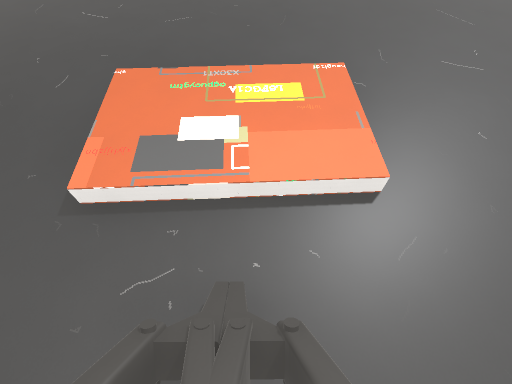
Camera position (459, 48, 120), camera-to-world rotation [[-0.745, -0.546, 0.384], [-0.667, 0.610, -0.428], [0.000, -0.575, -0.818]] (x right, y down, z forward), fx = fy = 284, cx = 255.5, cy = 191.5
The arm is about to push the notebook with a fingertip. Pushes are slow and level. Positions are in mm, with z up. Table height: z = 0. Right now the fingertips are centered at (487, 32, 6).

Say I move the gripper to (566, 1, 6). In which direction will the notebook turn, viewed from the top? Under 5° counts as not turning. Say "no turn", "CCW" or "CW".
CW

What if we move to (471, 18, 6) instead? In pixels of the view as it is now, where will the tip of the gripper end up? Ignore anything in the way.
(284, 295)

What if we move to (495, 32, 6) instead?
(215, 282)
